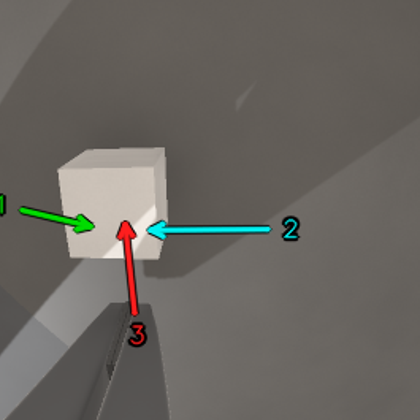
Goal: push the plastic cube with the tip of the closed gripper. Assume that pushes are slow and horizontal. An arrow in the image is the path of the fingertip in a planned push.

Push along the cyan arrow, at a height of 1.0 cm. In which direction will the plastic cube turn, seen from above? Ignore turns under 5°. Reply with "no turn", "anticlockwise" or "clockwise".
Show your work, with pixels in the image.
The push goes from (268, 229) to (150, 230).
In the image, it goes mostly left.
The center of mass is at (118, 199).
The push's line passes below the center of mass.
Pushing left, below the center of mass, turns it clockwise.
Answer: clockwise
